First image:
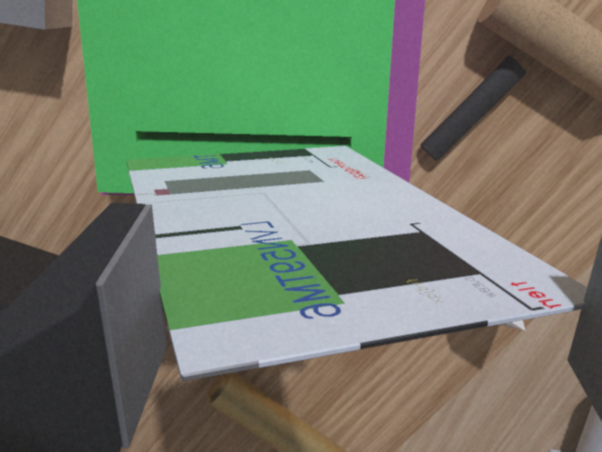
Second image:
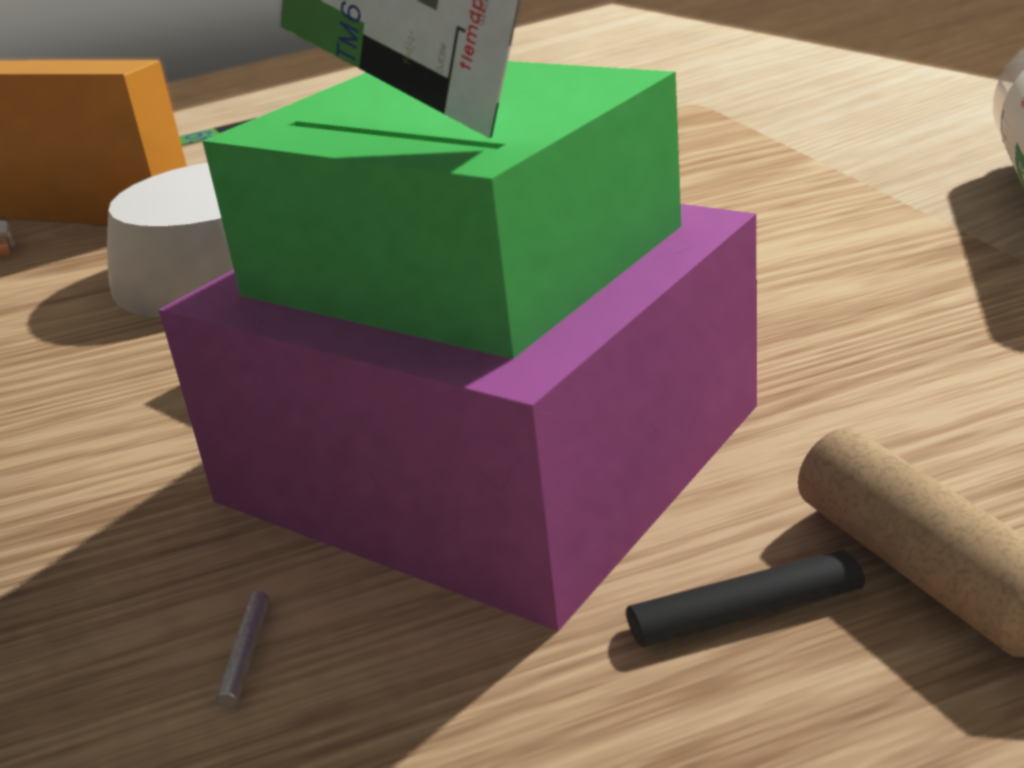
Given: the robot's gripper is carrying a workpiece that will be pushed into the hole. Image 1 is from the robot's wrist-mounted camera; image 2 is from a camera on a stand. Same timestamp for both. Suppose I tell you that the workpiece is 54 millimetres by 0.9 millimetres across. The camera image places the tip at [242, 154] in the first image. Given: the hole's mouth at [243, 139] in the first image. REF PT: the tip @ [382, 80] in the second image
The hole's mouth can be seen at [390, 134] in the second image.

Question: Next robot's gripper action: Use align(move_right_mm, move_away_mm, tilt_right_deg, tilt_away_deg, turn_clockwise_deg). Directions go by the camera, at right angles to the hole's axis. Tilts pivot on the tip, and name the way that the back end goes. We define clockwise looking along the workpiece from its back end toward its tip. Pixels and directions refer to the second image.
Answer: align(-0.2, 1.5, -15, 14, 0)
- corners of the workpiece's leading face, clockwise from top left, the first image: [132, 159], [340, 146], [340, 149], [132, 163]
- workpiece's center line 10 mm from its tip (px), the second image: [388, 33]
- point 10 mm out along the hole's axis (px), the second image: [382, 85]
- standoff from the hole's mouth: 11 mm
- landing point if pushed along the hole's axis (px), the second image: [391, 136]
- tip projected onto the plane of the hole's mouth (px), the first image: [247, 143]
